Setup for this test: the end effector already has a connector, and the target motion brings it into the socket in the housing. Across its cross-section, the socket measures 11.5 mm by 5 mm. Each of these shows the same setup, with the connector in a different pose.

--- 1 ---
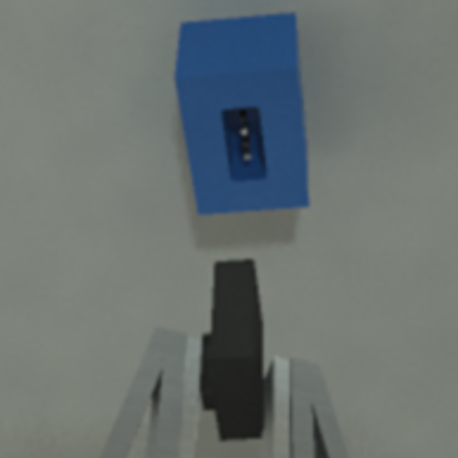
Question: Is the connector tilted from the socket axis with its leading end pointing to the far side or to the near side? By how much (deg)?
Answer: 0 degrees
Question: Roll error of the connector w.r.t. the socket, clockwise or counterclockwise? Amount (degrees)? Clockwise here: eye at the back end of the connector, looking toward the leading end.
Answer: 0 degrees

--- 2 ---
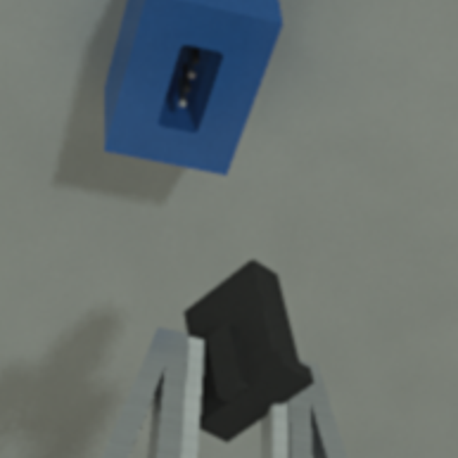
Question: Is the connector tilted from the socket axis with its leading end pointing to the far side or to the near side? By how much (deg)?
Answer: near side, 3 degrees
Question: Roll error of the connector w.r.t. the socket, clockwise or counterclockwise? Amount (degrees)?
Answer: clockwise, 30 degrees
